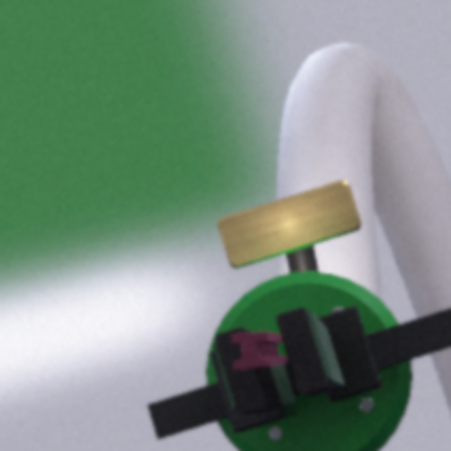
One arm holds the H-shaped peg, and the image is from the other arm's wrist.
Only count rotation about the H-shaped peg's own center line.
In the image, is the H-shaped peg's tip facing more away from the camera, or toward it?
Toward
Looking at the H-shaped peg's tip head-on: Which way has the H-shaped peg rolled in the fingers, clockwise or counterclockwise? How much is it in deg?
11° clockwise
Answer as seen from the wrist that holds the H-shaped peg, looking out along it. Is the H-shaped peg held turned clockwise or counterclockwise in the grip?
Counterclockwise
